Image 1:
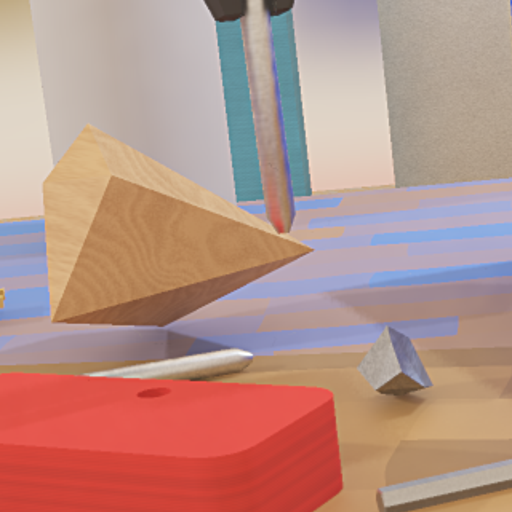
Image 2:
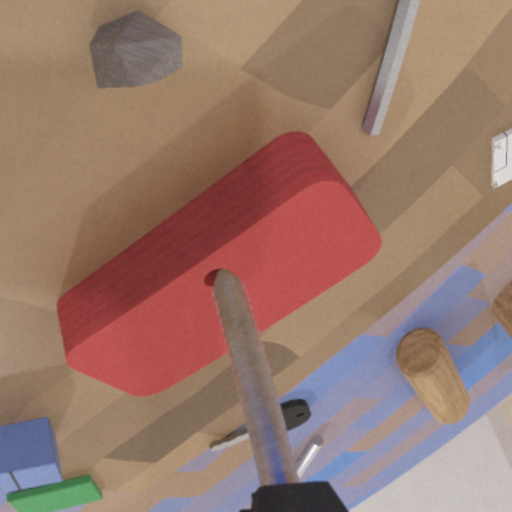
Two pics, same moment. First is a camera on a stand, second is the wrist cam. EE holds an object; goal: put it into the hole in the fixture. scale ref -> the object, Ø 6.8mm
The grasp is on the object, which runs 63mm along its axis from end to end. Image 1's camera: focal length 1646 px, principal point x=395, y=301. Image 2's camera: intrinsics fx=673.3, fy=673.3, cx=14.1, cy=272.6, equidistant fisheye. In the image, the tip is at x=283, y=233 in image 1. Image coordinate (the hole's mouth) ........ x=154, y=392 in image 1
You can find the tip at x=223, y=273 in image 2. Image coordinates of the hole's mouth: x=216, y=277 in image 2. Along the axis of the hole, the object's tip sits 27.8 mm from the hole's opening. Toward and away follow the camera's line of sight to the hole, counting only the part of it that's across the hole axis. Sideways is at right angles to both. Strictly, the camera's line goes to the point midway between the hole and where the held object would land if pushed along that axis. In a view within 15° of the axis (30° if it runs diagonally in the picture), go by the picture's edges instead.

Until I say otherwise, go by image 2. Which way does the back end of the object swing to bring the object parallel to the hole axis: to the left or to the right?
Right
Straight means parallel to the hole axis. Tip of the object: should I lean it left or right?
Left.
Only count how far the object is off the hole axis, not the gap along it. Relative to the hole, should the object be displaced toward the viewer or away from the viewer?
Away from the viewer
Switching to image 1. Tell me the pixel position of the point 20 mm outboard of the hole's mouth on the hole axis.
x=142, y=303
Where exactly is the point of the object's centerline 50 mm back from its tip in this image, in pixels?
x=254, y=12
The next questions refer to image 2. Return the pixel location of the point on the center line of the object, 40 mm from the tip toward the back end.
x=271, y=449
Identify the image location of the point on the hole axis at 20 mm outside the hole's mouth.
x=239, y=336
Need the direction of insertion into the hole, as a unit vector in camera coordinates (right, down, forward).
[-0.11, -0.75, 0.65]
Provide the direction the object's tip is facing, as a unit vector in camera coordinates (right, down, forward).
[-0.03, -0.75, 0.65]
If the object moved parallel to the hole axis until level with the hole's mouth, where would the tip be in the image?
x=185, y=182
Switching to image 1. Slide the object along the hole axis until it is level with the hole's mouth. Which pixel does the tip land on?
x=297, y=350
